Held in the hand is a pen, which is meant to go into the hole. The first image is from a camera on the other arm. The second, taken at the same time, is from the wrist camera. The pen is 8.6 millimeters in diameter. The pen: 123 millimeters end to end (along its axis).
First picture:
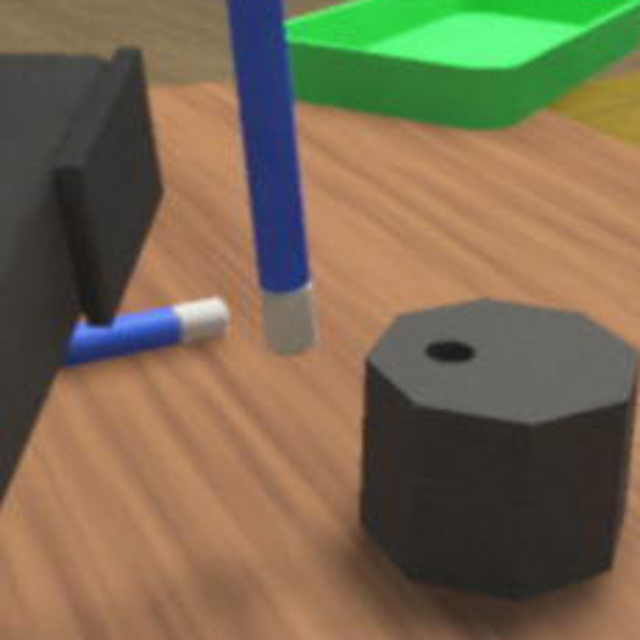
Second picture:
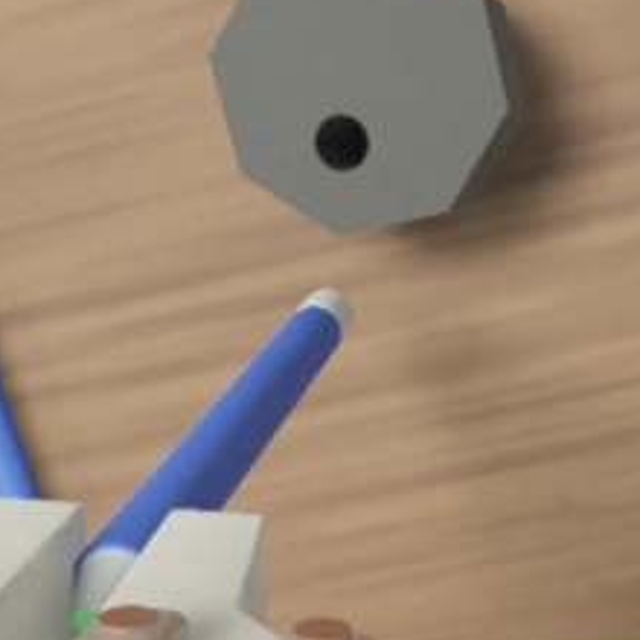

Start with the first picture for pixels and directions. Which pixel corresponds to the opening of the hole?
(450, 351)
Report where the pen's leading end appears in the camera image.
(291, 346)
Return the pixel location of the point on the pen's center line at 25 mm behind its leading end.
(277, 211)
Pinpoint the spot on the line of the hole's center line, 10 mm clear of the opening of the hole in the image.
(453, 298)
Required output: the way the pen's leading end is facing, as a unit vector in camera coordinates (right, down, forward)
[0.04, 0.94, 0.34]
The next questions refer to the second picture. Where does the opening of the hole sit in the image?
(341, 143)
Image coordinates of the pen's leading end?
(329, 313)
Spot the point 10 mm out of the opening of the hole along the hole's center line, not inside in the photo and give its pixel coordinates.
(327, 143)
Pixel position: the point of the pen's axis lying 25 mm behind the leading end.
(298, 352)
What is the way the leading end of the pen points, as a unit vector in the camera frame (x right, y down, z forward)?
[0.05, -0.38, 0.92]
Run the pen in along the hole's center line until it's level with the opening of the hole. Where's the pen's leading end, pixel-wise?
(332, 311)
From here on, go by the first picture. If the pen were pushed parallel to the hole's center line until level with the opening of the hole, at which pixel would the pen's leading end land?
(291, 359)
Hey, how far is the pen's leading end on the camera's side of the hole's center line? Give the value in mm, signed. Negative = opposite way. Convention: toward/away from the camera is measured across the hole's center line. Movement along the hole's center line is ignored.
+4.3
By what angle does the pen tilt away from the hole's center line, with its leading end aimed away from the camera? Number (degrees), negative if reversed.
+4
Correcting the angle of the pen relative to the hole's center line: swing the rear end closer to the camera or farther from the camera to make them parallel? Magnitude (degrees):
4° farther
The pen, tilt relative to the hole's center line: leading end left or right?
right
